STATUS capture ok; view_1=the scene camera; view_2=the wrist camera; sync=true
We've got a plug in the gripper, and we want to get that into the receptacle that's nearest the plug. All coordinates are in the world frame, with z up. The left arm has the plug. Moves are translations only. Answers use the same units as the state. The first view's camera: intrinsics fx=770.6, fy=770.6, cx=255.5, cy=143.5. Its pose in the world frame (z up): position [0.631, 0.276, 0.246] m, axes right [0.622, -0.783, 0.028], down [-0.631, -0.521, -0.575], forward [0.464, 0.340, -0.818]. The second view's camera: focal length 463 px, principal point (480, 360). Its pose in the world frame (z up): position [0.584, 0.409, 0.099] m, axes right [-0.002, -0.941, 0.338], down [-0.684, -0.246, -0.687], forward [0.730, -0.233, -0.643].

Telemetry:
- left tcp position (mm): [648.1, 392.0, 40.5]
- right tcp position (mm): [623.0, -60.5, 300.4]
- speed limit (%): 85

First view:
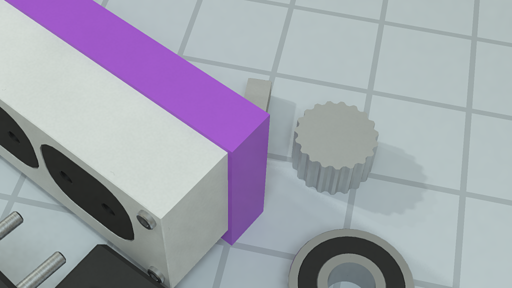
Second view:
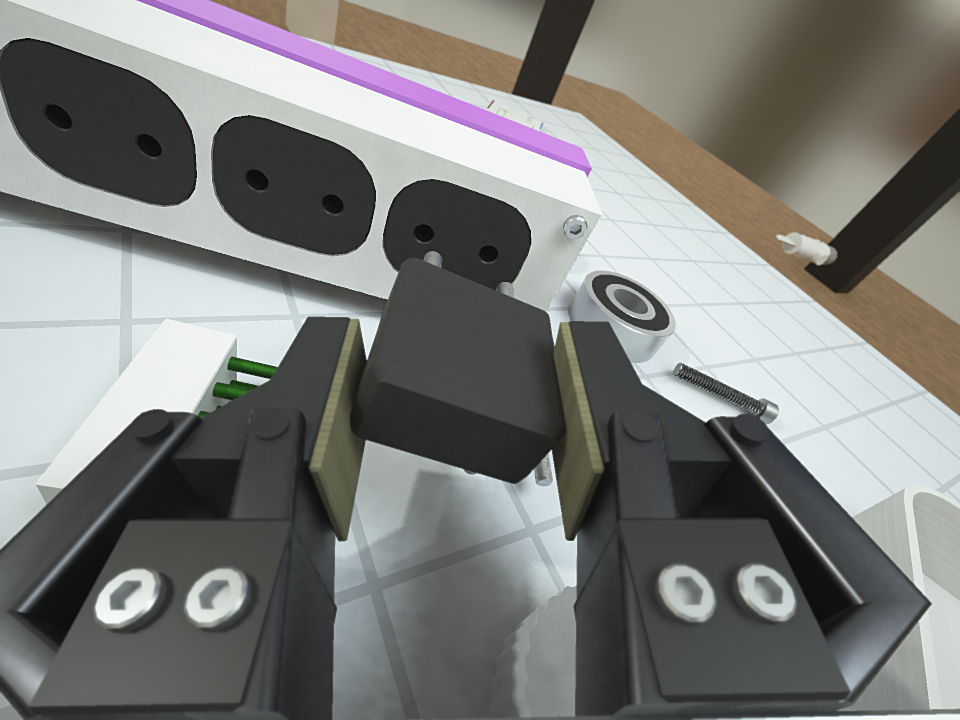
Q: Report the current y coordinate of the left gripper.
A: 392.0 mm
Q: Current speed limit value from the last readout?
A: 85%
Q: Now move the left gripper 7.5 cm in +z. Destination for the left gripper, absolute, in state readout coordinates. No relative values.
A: [648.1, 392.0, 115.5]
